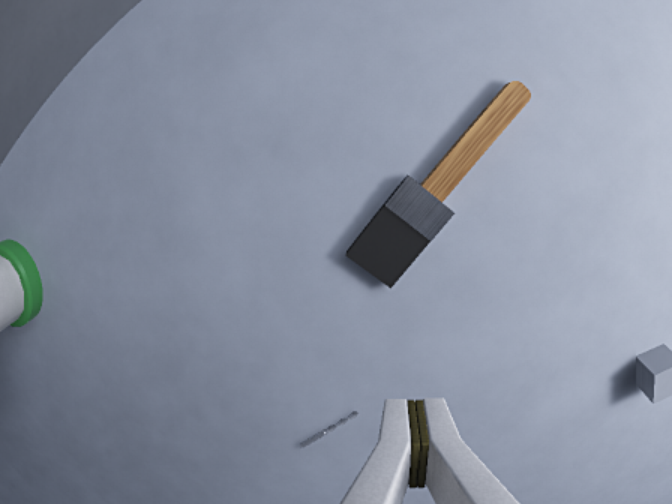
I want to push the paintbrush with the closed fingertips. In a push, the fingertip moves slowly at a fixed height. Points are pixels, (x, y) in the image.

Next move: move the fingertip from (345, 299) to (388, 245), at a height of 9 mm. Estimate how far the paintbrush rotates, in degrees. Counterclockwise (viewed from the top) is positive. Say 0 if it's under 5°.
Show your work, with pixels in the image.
In the image, it goes mostly up.
The center of mass is at (431, 192).
The push's line passes through the center of mass.
Pushing up, through the center of mass, slides it with almost no turn.
Answer: 0
